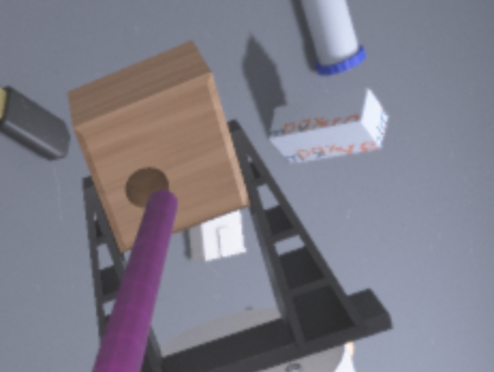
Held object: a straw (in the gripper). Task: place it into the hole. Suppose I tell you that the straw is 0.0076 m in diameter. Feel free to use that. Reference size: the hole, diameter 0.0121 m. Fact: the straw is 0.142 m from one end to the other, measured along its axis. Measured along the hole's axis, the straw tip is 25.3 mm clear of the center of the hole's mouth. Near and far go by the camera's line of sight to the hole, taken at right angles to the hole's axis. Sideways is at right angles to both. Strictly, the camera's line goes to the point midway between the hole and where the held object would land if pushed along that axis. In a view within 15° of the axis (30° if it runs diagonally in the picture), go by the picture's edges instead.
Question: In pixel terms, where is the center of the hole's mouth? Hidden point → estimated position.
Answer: [147, 187]
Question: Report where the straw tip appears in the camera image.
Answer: [162, 204]
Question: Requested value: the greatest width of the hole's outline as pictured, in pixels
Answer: 45
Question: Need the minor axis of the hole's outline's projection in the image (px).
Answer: 40
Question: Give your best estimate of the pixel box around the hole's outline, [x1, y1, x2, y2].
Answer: [125, 167, 168, 208]
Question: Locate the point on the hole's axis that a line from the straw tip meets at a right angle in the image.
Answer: [158, 227]
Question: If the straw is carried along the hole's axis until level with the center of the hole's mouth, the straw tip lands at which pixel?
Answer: [150, 166]
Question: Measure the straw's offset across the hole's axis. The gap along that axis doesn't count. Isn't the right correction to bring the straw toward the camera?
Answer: No
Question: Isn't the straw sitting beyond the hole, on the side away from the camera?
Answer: No
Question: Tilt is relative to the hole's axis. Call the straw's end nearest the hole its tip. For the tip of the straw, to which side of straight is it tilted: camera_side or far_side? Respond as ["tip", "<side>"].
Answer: ["tip", "far_side"]
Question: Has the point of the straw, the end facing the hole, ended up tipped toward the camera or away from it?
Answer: Away from it
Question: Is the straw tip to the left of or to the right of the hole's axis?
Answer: Right
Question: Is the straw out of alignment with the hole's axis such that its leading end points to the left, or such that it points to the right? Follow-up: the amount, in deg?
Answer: 9° right
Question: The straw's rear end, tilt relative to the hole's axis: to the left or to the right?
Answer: Left
